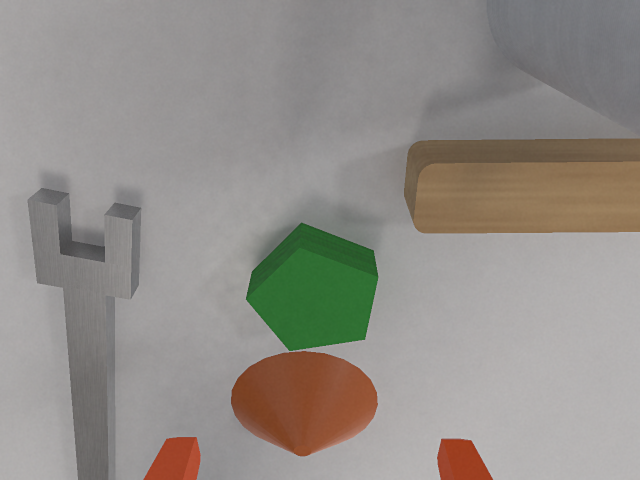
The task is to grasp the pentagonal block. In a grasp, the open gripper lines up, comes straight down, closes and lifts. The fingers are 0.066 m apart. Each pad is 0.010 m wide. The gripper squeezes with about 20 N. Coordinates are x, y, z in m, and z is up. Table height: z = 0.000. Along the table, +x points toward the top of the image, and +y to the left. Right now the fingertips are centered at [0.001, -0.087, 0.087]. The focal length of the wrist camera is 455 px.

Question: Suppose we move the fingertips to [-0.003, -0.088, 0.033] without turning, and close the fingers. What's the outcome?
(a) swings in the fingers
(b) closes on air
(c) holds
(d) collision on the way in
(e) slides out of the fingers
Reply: b

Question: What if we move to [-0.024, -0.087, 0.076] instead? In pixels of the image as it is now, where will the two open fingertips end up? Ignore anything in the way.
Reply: [216, 465] and [421, 466]

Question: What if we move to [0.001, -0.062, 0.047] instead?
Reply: [154, 343] and [343, 344]
